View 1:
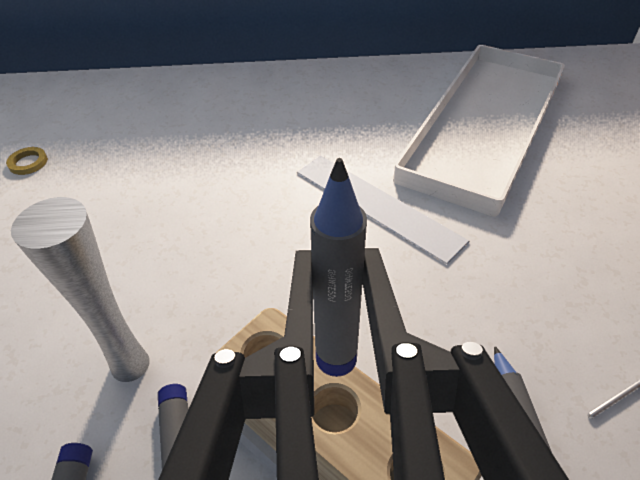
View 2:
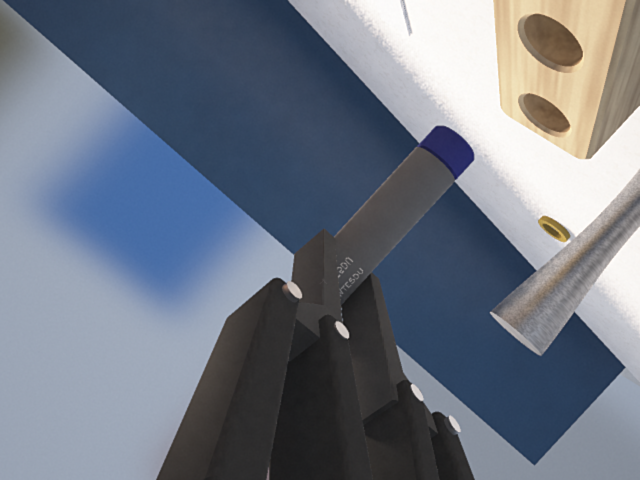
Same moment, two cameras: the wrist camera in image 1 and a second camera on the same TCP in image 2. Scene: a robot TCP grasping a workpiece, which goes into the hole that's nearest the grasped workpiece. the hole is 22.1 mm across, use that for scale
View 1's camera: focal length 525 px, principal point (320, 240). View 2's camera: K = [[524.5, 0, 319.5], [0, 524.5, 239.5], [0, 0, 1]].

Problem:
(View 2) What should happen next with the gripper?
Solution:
It's lined up and straight, so slide it straight in.
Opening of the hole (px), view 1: (334, 407)
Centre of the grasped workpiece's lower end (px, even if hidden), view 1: (336, 359)
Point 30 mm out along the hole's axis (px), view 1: (334, 376)
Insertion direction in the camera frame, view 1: [0.02, 0.67, 0.74]
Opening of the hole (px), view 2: (549, 44)
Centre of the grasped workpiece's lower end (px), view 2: (456, 141)
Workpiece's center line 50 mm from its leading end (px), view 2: (351, 255)
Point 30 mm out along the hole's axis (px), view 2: (486, 113)
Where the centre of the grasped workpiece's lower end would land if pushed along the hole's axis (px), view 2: (546, 42)
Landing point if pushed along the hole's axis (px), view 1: (335, 405)
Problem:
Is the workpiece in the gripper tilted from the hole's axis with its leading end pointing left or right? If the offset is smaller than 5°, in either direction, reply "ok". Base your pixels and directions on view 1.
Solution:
ok
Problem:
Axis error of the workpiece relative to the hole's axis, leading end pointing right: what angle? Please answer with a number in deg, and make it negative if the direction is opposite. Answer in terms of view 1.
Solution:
0
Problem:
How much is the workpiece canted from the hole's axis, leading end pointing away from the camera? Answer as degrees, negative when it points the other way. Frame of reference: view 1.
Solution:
0
